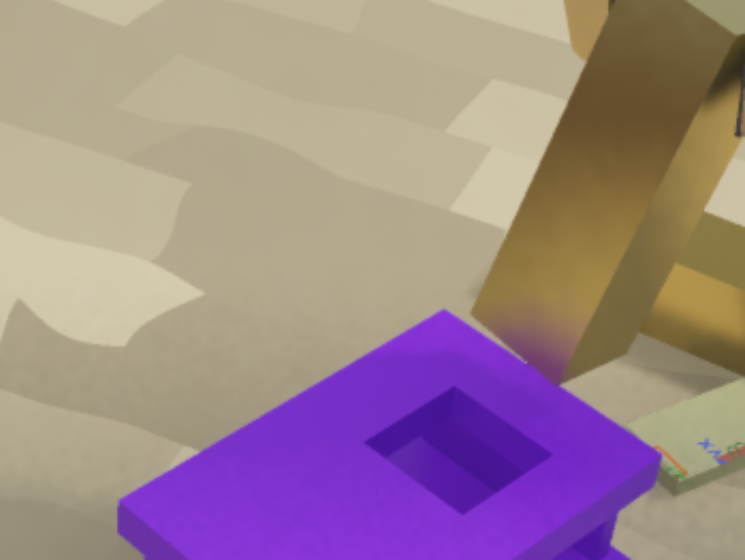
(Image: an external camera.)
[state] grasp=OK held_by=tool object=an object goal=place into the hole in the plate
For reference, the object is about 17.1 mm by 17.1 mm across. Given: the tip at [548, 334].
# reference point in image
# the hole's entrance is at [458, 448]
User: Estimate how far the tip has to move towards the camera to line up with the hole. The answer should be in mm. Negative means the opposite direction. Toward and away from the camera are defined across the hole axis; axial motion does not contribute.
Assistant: 13.7

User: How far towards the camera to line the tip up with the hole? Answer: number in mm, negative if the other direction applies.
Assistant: 13.7

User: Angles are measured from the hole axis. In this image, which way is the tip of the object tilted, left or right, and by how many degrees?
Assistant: Left, 13 degrees

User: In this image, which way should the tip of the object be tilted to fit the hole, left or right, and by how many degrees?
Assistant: Right, 13 degrees

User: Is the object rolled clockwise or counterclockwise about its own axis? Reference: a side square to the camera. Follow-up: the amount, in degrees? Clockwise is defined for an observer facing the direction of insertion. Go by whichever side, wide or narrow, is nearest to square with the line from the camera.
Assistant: 25° clockwise

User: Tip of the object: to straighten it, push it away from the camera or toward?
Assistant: Away

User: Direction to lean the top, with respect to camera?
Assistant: Toward the camera.

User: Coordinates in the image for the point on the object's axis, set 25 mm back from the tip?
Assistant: [617, 195]

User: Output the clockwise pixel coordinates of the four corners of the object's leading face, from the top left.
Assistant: [469, 314], [541, 285], [626, 354], [555, 387]

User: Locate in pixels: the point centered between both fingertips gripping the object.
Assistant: [687, 95]

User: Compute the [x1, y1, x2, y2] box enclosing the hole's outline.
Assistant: [363, 385, 553, 515]

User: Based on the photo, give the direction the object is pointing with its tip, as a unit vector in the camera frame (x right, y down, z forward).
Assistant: [-0.26, 0.73, 0.64]

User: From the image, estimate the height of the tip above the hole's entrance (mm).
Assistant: 12.7

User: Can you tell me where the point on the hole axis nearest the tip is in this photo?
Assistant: [469, 382]
